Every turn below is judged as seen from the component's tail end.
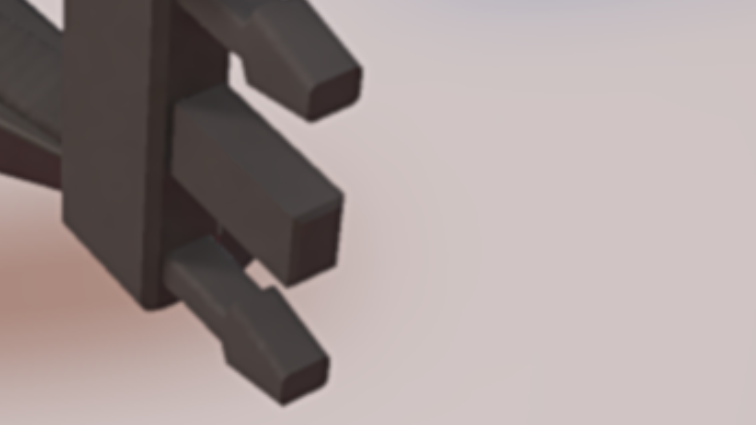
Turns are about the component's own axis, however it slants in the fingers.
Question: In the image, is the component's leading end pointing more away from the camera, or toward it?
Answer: toward

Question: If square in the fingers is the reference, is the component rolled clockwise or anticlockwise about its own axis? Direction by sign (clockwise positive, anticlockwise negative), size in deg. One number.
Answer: -17
